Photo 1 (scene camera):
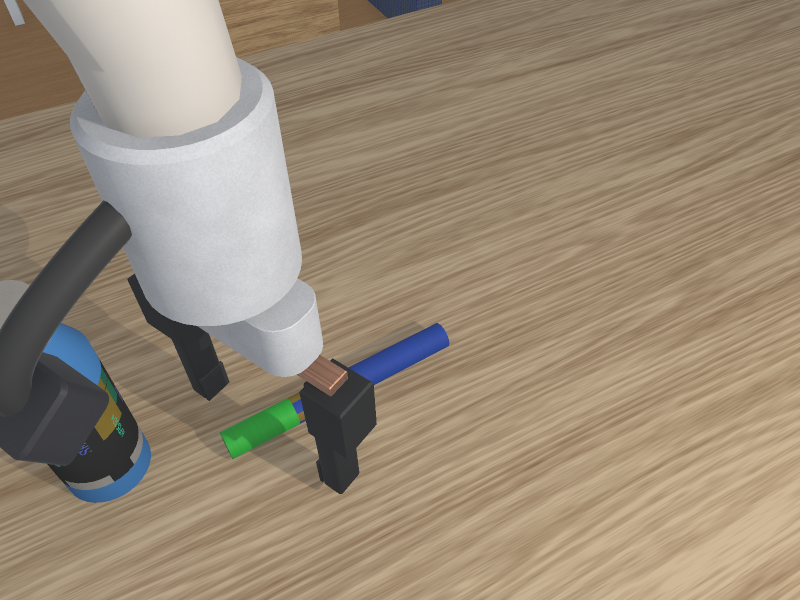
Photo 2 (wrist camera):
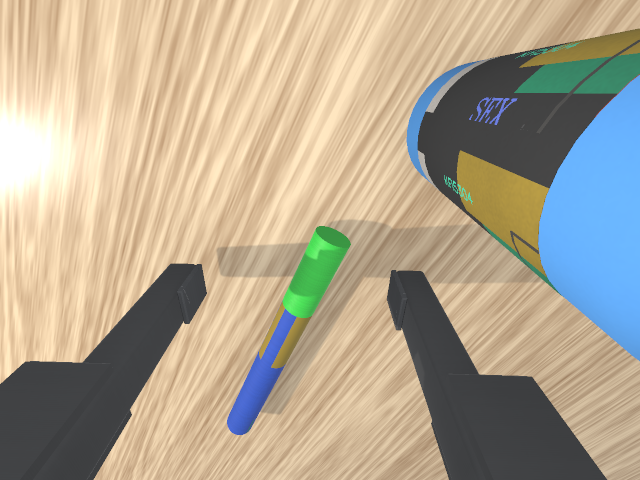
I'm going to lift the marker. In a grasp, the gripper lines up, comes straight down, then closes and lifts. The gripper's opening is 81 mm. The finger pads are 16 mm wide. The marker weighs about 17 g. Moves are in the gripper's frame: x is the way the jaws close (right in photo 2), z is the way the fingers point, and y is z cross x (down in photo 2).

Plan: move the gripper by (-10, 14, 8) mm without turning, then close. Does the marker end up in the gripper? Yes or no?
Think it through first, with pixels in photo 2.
Open fingertips: (195, 292) and (361, 297)
Their height above the table: 4 mm
Way in: clear.
The fingers overlap it by 12 mm from their tips.
Width at the pads: 21 mm
Once gripped, the pads press on it head-on.
Weight: about 17 g
Center of mass: (277, 346), 31 mm horizontally from the middle of where it's gripped
The pads can hold that.
Answer: Yes

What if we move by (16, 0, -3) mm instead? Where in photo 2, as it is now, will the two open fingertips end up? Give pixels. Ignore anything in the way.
(240, 284) and (428, 290)
